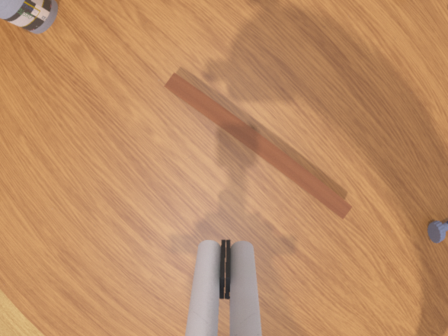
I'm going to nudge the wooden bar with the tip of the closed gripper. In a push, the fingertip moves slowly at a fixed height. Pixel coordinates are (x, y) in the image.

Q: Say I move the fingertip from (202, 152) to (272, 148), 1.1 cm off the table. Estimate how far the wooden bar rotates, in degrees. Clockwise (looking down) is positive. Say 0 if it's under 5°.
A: 0
